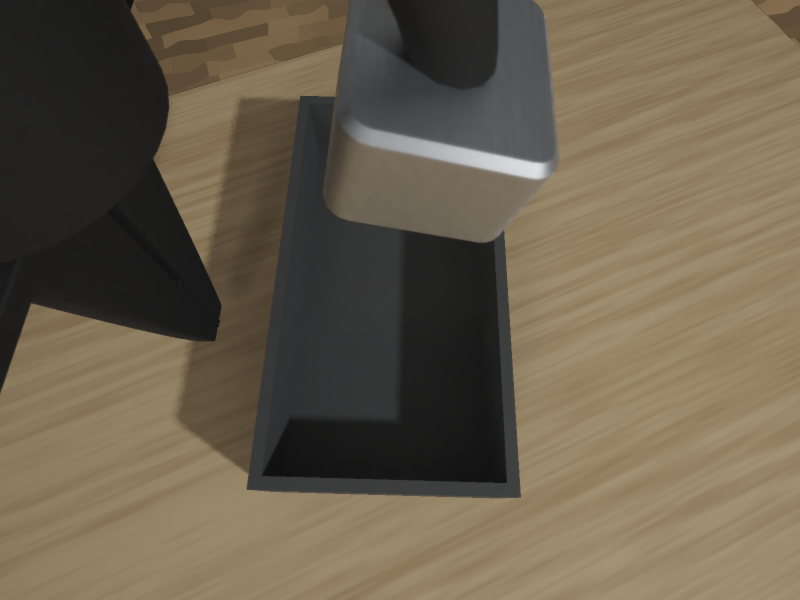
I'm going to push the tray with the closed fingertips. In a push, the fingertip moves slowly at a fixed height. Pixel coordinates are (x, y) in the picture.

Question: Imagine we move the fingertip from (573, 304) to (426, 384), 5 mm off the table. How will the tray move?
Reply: It slides, and turns clockwise by about 20° (seen from above).
